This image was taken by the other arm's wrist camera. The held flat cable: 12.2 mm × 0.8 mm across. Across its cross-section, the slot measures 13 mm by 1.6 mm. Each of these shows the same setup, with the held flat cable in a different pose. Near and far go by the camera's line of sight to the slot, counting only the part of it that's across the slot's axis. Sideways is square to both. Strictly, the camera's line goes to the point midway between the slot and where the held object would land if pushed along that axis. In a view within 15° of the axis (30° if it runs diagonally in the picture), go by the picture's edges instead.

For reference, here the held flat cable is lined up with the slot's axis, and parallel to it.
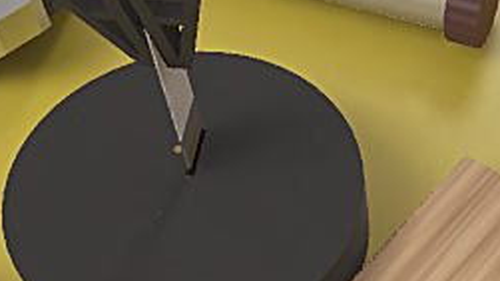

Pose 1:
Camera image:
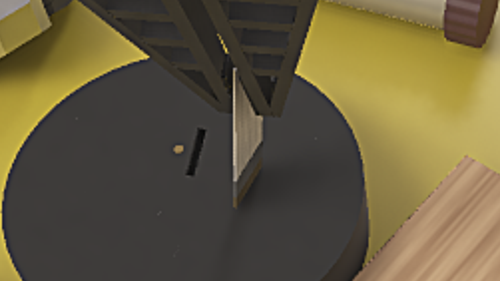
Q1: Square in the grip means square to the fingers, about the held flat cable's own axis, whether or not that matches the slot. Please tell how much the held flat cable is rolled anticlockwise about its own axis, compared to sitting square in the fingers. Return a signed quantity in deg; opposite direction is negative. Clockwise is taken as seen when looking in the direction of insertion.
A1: -16

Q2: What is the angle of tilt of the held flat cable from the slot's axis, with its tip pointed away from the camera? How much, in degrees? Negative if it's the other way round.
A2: 4

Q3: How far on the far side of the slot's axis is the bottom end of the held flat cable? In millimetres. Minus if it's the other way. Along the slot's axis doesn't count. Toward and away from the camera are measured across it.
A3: -13.2
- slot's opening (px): (196, 151)
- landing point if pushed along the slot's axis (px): (248, 188)

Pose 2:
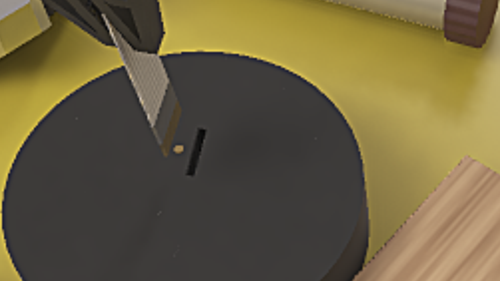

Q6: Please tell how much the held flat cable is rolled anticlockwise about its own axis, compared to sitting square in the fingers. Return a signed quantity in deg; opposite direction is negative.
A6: 8

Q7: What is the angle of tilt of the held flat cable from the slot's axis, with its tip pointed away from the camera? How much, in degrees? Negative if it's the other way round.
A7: -1

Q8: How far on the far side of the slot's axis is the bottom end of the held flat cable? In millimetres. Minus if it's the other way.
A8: -2.0
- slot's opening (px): (196, 151)
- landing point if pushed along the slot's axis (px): (182, 162)

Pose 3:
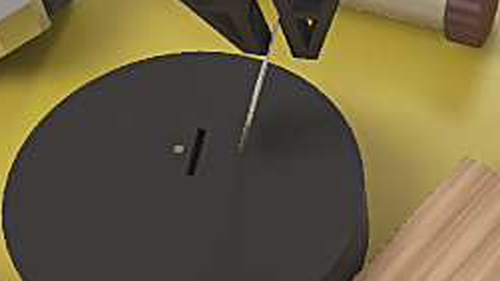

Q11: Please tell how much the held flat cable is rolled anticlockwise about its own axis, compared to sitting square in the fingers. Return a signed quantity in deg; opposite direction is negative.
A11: 0

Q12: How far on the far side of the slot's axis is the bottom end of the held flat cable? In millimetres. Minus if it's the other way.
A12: 0.2
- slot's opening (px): (196, 151)
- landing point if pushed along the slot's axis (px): (247, 138)

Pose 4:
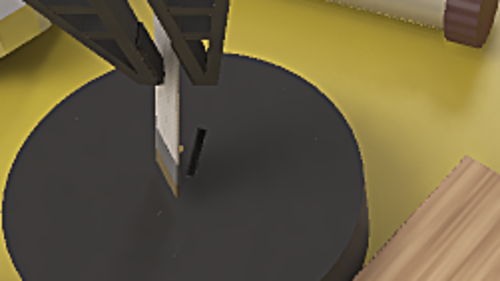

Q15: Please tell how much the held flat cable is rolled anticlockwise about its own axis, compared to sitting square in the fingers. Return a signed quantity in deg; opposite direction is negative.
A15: 30

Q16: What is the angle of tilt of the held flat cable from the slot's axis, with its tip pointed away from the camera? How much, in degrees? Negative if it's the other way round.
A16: -5

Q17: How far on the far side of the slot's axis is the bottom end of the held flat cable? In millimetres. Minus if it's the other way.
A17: -7.2
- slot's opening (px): (196, 151)
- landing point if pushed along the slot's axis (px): (170, 186)

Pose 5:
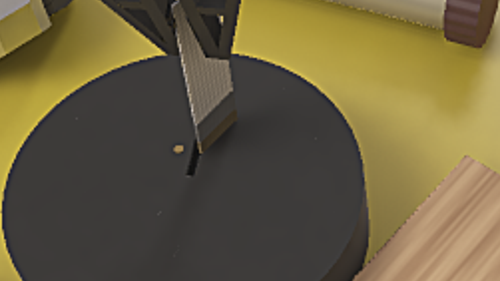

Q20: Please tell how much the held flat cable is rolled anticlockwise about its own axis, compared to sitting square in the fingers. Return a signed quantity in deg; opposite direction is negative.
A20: -28

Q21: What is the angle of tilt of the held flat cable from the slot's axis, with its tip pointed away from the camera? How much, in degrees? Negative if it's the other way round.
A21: 2

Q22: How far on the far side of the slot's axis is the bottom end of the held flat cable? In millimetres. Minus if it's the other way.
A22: 2.5
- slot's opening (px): (196, 151)
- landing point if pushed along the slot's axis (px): (219, 136)

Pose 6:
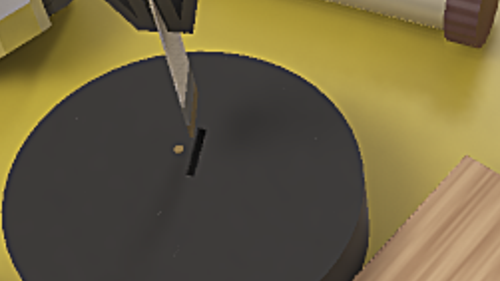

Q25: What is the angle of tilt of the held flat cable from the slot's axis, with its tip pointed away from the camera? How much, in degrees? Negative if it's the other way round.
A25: 0

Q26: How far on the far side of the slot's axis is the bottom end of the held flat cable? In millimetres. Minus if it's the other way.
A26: 3.6
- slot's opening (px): (196, 151)
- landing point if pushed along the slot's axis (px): (200, 137)

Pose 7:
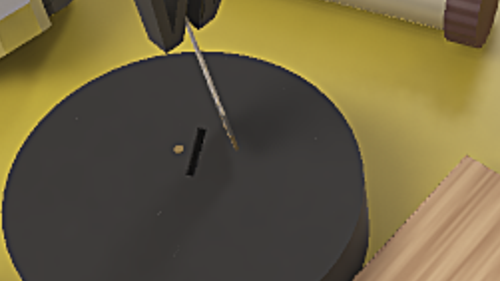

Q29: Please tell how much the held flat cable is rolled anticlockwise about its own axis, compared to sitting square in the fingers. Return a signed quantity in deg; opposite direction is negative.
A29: -31

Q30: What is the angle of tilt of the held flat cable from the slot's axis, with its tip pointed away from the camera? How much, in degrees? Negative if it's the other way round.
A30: -14

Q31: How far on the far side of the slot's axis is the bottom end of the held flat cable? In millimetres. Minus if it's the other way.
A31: 0.2
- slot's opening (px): (196, 151)
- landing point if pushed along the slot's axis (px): (232, 141)
